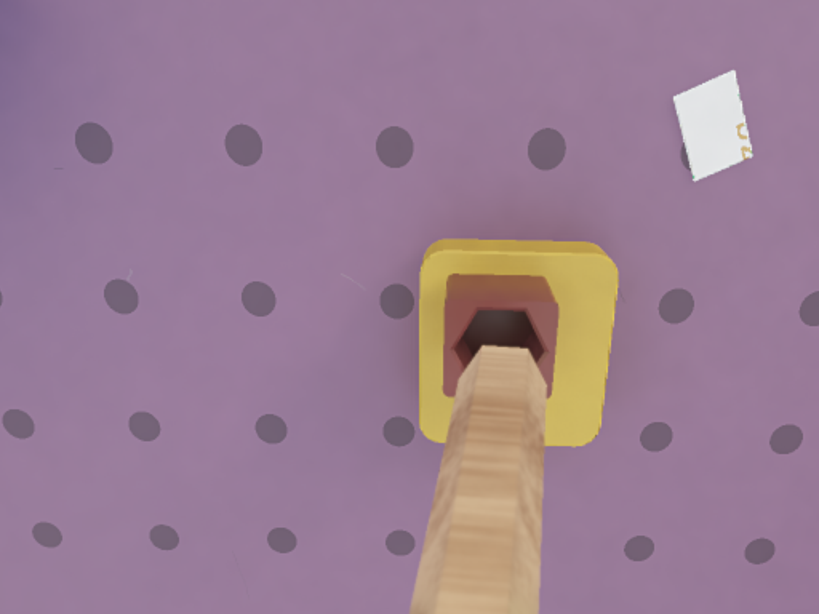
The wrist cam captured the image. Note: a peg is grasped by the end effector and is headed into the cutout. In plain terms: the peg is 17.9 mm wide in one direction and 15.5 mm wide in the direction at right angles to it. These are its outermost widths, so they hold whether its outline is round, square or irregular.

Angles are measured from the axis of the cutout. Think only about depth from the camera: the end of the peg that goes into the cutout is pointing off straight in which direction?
Toward the camera
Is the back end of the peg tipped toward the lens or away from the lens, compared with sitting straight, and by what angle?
Away from the lens, 10°
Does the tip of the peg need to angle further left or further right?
Further left
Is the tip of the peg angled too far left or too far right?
Too far right
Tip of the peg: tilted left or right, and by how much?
Right by 7°
